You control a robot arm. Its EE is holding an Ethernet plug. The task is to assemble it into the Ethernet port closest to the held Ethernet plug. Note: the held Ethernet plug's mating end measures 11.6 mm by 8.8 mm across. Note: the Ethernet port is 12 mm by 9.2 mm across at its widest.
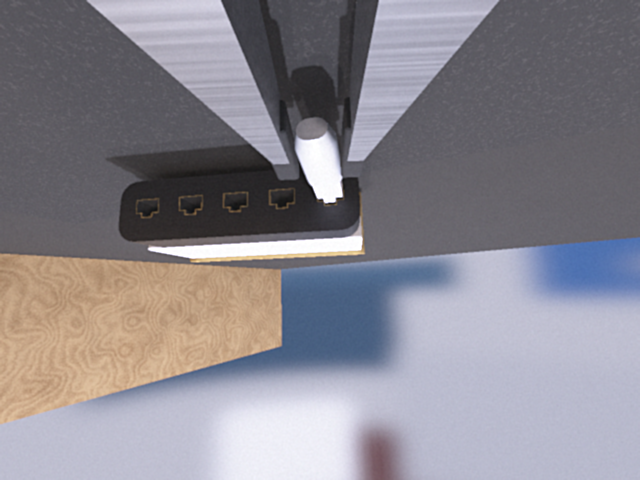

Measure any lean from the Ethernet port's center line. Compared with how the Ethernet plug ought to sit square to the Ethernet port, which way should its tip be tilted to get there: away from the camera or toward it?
Away from the camera
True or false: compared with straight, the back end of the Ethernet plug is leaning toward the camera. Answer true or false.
false
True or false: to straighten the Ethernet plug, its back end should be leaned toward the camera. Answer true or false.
true
